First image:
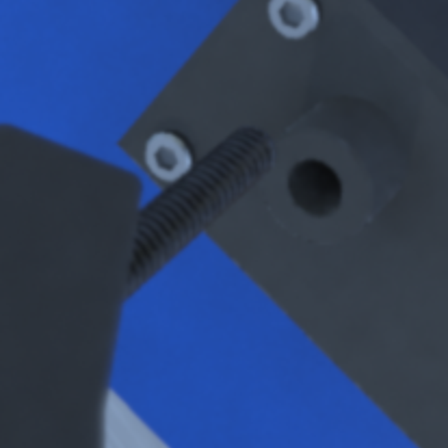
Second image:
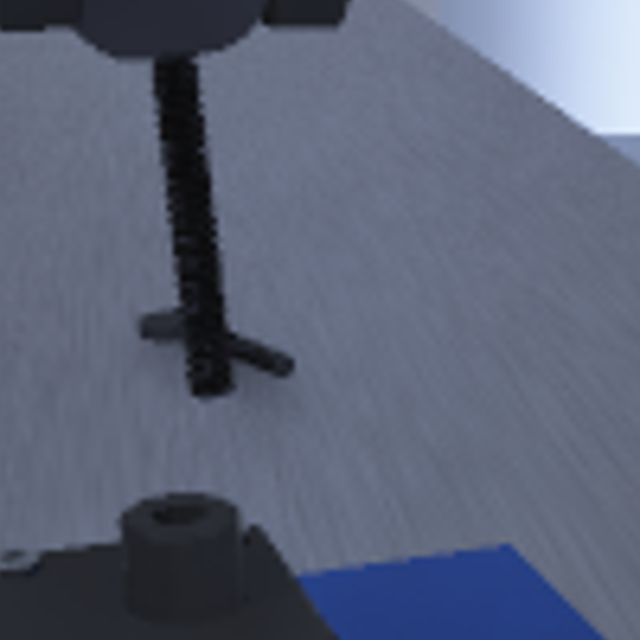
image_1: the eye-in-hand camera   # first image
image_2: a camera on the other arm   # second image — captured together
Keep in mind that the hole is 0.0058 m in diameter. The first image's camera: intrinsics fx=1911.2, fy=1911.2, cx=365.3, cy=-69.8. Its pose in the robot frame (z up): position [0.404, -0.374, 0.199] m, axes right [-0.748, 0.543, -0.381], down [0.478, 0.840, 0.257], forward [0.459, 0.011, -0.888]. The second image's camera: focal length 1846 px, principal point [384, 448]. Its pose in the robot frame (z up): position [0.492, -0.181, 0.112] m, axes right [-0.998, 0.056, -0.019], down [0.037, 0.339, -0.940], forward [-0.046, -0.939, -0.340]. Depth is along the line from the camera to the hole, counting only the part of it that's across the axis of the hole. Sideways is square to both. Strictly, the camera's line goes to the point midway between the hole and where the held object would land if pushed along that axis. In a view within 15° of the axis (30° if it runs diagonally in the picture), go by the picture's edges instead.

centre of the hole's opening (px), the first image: [314, 188]
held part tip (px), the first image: [253, 149]
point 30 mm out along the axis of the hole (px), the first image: [166, 325]
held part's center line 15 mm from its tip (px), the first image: [171, 221]
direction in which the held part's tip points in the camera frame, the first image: [0.41, -0.30, 0.86]
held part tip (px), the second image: [212, 391]
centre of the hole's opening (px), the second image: [180, 513]
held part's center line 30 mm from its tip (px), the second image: [178, 97]
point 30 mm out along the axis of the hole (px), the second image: [162, 219]
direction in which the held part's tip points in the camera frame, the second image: [0.08, 0.93, 0.36]
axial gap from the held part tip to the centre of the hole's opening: 10.4 mm
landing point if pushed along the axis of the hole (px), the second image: [217, 486]
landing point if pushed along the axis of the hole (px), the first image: [301, 110]
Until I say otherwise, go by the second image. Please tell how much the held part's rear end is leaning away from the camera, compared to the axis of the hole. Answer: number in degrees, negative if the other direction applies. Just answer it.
-1
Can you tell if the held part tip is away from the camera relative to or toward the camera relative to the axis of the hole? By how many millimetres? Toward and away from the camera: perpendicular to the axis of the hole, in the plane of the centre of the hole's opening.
away, 6.9 mm
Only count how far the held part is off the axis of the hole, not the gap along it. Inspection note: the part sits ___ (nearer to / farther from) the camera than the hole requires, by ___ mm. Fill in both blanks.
Farther from, 6.9 mm
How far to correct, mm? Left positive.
3.9 mm
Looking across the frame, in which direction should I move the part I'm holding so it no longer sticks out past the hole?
To the left.
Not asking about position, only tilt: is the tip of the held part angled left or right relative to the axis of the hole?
right
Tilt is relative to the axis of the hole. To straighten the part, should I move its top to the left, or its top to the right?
Top to the right
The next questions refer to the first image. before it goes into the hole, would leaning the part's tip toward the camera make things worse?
yes
